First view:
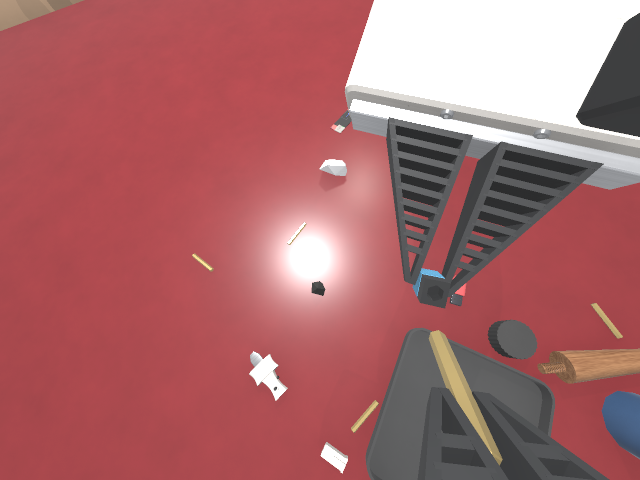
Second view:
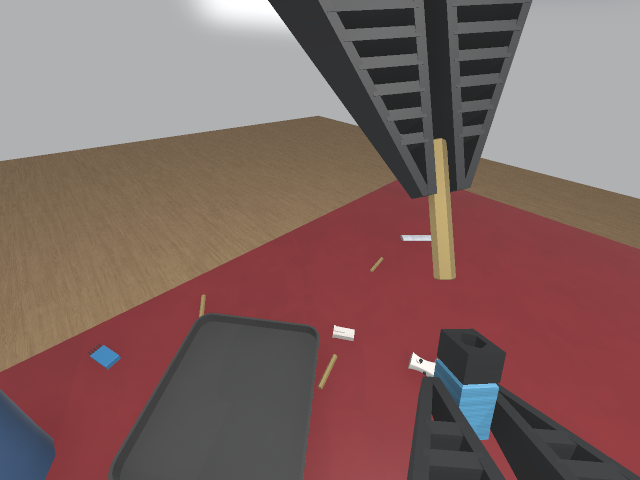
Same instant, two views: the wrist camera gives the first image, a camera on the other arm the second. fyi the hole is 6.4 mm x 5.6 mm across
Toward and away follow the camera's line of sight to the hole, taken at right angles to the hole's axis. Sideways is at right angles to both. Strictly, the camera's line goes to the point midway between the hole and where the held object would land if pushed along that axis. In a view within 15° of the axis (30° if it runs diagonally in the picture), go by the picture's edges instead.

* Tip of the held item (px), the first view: (436, 336)
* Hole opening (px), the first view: (435, 293)
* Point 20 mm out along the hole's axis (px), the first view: (449, 311)
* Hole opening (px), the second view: (471, 340)
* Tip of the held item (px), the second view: (444, 278)
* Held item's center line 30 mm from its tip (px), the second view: (437, 171)
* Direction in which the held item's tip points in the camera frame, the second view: [0.06, 1.00, -0.01]
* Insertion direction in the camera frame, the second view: [-0.06, 0.98, 0.18]
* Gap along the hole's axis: 11.2 mm
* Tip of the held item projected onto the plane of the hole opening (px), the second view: (439, 315)
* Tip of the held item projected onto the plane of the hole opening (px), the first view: (430, 323)

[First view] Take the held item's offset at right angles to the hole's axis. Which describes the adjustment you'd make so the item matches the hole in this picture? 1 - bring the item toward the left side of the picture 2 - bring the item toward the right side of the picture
2

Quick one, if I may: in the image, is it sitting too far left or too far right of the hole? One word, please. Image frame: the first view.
left

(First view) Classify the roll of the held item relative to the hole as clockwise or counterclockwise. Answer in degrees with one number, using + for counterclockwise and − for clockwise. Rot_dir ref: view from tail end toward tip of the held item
2

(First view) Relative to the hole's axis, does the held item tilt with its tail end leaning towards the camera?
No

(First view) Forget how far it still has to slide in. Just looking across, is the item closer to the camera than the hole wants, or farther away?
farther away

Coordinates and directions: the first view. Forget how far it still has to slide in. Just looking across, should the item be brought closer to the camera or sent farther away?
closer

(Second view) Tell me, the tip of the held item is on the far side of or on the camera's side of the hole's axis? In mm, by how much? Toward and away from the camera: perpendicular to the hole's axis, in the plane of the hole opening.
Far side, 9.0 mm

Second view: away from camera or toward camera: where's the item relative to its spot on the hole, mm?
away from camera, 9.0 mm

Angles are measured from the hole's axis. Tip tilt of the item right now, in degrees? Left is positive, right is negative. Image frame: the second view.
-11°

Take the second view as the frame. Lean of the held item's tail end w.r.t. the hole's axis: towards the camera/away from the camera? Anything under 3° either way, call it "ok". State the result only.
Away
